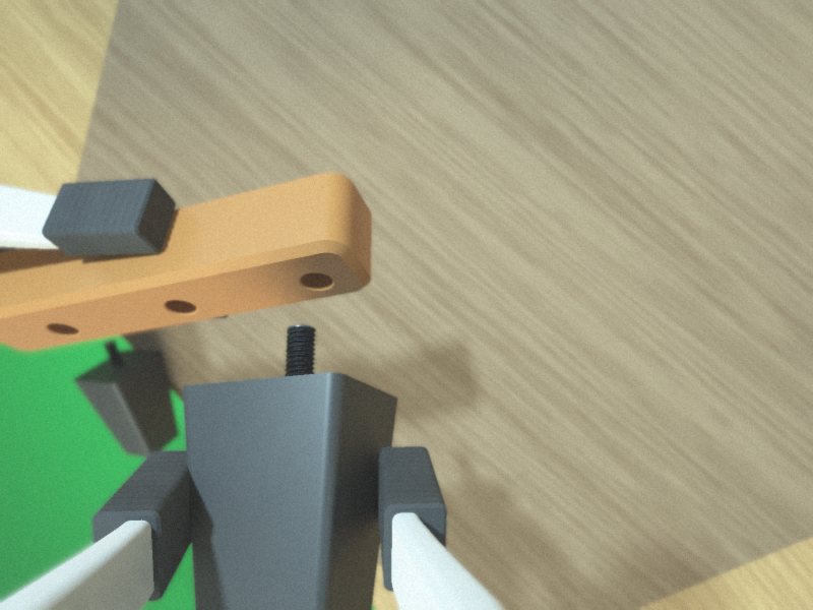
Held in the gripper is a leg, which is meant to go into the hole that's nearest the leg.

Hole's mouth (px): (316, 282)
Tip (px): (301, 328)
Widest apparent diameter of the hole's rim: 32 px
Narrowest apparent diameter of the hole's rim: 16 px
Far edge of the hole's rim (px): (316, 290)
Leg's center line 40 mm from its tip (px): (292, 545)
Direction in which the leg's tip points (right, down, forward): [-0.02, -0.95, 0.32]
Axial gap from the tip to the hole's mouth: 11.0 mm
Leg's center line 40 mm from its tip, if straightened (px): (283, 545)
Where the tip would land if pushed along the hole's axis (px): (305, 281)
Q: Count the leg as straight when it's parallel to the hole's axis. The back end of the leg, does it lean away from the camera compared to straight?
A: Yes
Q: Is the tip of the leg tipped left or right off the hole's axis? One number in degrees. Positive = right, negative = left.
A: -2
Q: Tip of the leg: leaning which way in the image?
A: Left
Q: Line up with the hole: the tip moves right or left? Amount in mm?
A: Right, 2.4 mm
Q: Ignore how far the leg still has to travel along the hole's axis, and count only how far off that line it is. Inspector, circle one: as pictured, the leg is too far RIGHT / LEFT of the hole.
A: Left
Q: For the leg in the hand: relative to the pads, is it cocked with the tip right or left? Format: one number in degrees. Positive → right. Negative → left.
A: 0
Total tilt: 10 degrees
